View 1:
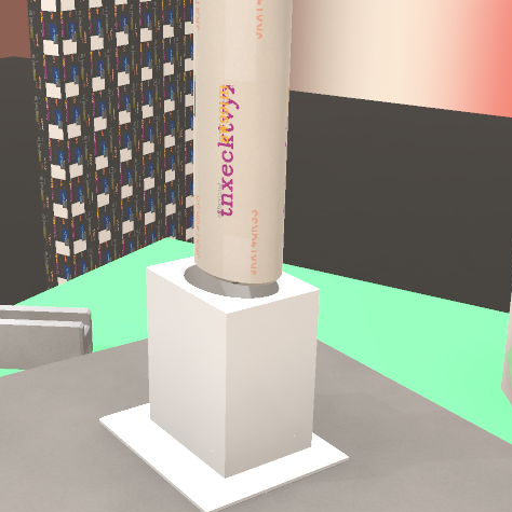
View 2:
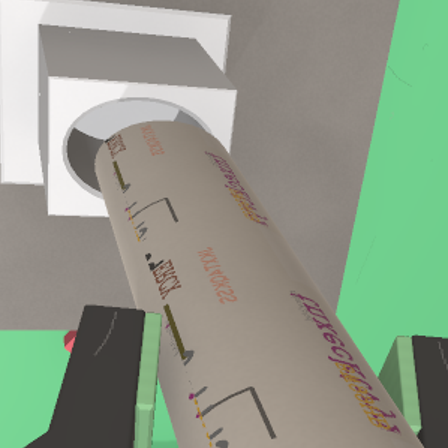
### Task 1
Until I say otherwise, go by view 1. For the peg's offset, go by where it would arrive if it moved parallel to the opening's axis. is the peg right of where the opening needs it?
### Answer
yes
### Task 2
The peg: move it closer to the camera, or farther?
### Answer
Farther
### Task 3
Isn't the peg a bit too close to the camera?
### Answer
Yes
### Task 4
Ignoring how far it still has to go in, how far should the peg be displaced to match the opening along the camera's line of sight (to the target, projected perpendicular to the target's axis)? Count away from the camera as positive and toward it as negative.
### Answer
+4 mm
